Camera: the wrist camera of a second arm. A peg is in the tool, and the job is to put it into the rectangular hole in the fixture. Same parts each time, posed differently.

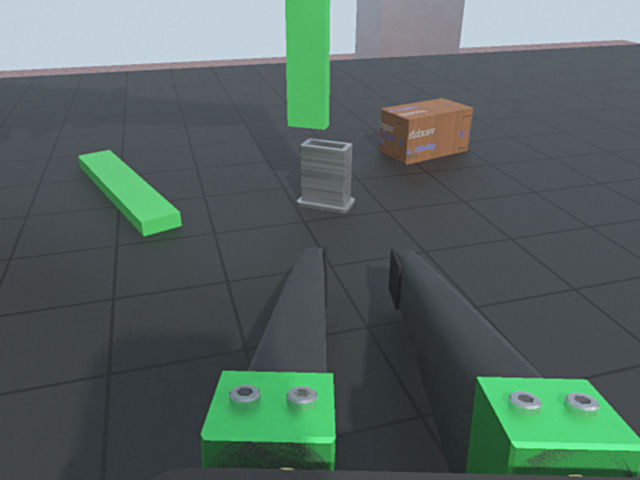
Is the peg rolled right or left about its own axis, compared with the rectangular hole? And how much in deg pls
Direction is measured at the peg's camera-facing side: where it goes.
3.4 deg right

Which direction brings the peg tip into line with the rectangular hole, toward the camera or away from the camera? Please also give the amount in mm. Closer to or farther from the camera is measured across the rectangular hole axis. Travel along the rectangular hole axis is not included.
0 mm

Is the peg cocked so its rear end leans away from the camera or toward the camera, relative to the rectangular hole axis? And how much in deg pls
0.0 deg

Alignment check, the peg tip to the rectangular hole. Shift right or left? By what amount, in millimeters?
8 mm right

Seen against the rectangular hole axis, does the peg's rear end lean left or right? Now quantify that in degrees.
0.0 deg
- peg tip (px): [308, 125]
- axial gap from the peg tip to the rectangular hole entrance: 9 mm

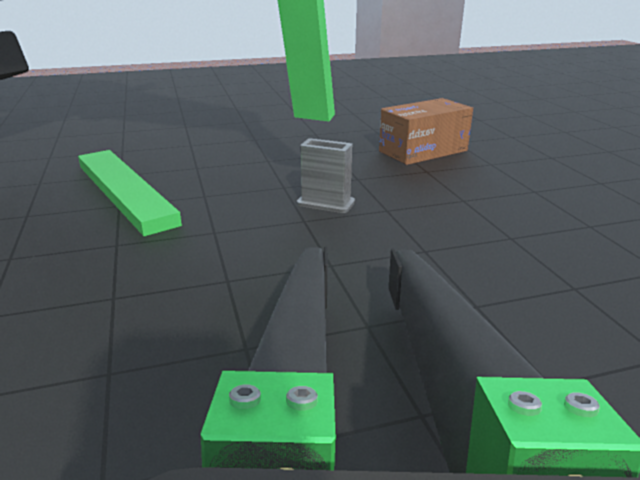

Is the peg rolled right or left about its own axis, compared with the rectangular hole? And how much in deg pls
3.6 deg left

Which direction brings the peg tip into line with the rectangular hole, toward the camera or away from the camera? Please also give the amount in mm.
5 mm toward

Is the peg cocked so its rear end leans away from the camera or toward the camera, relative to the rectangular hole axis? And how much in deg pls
12.7 deg toward

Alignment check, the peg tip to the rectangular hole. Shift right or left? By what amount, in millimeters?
5 mm right

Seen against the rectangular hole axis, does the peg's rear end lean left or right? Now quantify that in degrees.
6.0 deg left
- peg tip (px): [314, 115]
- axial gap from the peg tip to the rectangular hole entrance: 12 mm

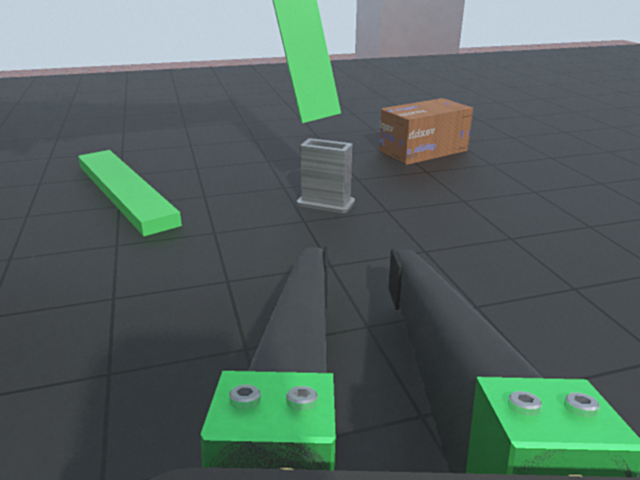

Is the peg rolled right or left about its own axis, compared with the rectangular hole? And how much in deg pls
30.3 deg right

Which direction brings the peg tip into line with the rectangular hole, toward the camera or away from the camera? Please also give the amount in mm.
4 mm away

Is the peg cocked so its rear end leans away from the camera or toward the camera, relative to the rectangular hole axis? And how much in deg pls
7.0 deg away

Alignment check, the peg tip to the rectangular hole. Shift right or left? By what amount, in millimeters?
3 mm right

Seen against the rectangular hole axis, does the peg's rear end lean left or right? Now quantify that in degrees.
13.0 deg left
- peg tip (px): [320, 117]
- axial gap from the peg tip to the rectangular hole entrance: 14 mm

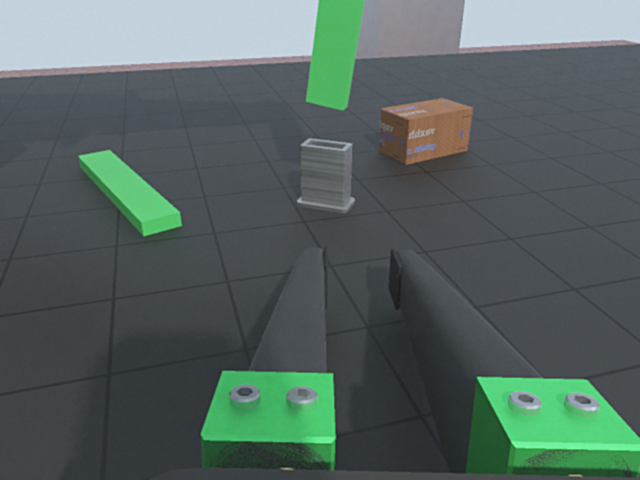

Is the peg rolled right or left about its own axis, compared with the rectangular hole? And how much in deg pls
0.7 deg right

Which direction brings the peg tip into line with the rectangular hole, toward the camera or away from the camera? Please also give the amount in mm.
0 mm

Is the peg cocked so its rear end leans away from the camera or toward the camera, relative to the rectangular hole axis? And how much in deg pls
2.2 deg toward

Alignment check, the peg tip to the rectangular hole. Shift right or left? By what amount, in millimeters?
0 mm

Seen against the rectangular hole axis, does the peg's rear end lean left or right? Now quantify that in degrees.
7.6 deg right
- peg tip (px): [326, 104]
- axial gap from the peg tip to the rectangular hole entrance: 18 mm

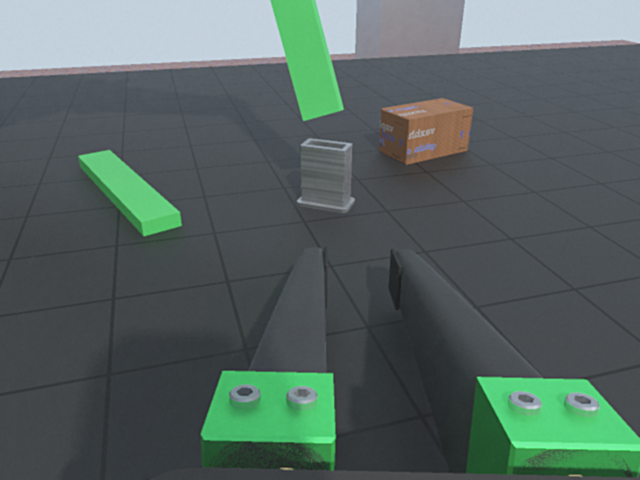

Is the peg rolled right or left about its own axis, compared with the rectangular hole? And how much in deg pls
5.5 deg right

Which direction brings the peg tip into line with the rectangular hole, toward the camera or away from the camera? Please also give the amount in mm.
4 mm away

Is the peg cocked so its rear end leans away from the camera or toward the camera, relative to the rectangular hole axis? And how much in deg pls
14.8 deg away

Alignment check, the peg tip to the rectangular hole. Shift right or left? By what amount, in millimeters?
1 mm right

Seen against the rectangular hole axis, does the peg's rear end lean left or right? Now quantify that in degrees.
15.7 deg left
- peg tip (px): [323, 115]
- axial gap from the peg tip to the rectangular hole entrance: 15 mm

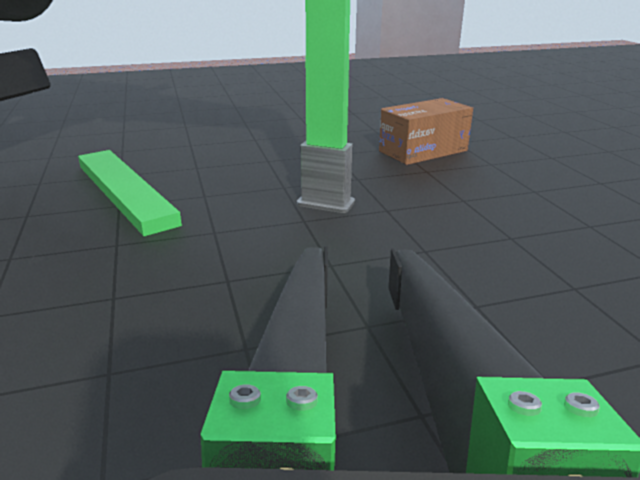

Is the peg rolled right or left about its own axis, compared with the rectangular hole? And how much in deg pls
0.0 deg

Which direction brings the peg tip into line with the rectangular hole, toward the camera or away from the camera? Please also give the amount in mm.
0 mm

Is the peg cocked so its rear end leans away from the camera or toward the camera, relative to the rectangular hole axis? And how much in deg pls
0.0 deg

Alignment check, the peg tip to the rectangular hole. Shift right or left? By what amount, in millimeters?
0 mm

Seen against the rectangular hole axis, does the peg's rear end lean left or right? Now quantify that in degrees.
0.0 deg
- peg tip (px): [326, 144]
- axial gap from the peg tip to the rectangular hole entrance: 0 mm

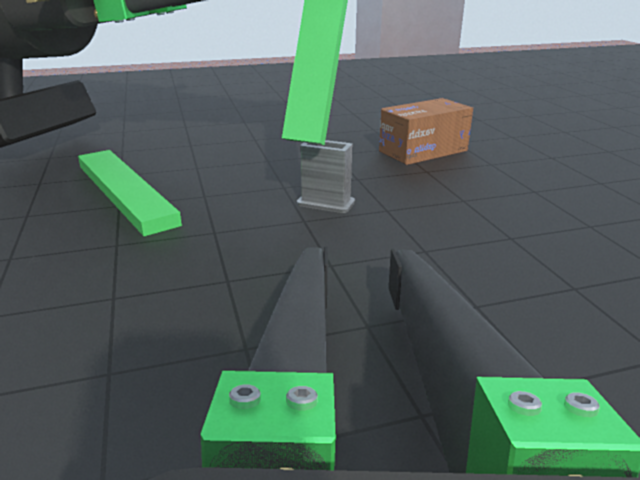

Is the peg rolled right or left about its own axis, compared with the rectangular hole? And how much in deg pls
1.7 deg right

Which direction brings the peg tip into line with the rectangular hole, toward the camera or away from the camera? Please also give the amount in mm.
13 mm away

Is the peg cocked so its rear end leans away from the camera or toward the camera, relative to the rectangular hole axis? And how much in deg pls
25.3 deg away

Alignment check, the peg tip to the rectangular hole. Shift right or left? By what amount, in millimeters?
10 mm right

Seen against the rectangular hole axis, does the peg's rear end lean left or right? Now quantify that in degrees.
9.4 deg right
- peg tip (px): [303, 141]
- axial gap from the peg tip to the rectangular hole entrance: 6 mm

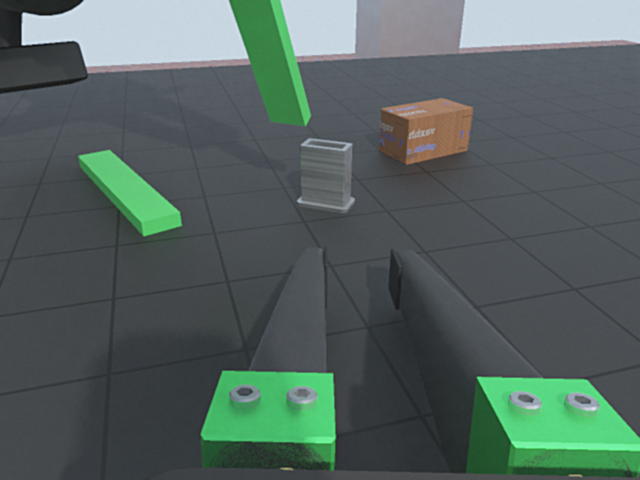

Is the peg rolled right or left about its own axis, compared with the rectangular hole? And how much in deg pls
2.5 deg left

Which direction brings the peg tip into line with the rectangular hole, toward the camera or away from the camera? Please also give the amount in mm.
1 mm toward

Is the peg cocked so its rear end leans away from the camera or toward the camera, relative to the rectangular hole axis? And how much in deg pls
27.5 deg toward

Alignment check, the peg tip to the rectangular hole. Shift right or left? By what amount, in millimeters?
16 mm right

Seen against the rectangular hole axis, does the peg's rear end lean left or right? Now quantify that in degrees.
11.0 deg left
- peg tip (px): [290, 118]
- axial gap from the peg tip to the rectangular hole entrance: 12 mm
